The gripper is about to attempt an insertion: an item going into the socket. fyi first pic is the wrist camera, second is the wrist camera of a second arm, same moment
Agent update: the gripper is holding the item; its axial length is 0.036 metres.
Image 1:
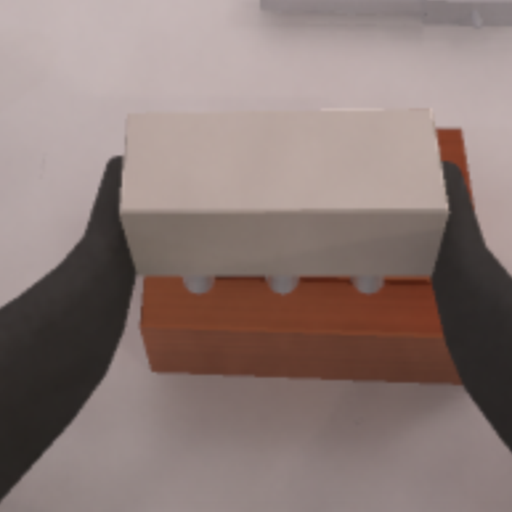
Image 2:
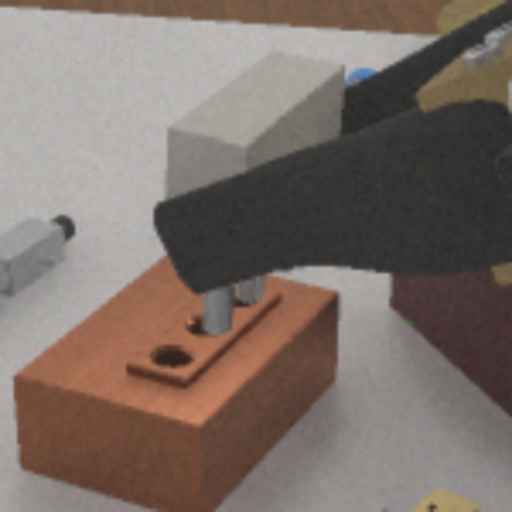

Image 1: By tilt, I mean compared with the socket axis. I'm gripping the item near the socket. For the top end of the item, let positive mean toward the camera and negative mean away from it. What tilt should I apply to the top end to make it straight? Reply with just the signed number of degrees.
-3

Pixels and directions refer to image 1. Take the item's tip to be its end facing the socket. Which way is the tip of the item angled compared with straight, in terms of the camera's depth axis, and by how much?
Away from the camera, 3°

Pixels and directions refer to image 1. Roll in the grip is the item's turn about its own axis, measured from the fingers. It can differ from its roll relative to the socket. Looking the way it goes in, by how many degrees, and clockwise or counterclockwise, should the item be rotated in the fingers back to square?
It should be rotated 2° clockwise back to square.

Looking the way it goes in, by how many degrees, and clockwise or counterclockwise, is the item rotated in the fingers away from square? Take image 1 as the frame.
It's rotated 2° counterclockwise away from square.

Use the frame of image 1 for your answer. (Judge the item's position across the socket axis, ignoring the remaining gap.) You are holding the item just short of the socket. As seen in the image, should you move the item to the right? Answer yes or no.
Yes

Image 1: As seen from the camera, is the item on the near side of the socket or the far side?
near

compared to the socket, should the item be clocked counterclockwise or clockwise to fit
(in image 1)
clockwise

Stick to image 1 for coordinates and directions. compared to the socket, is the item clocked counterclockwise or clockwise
counterclockwise
